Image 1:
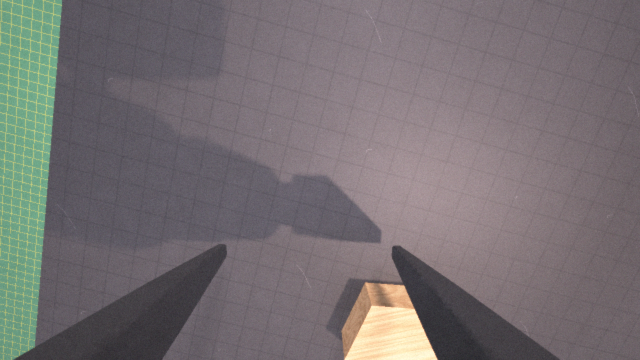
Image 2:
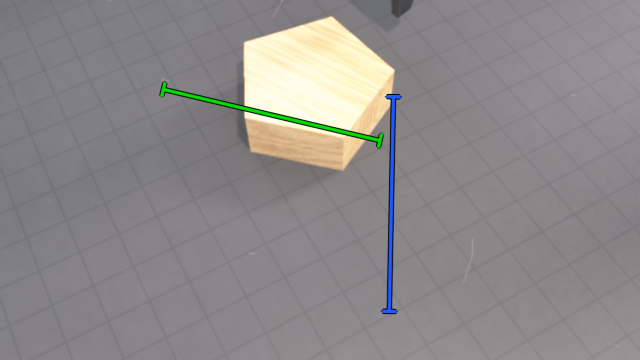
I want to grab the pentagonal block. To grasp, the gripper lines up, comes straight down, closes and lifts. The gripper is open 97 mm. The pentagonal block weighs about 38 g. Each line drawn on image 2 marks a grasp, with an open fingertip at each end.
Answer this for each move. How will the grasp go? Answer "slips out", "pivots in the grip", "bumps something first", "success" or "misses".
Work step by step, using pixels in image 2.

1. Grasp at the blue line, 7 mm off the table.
Open fingertips: [389, 311] and [393, 96]
Way in: a finger hits the pentagonal block at [388, 71].
Answer: bumps something first
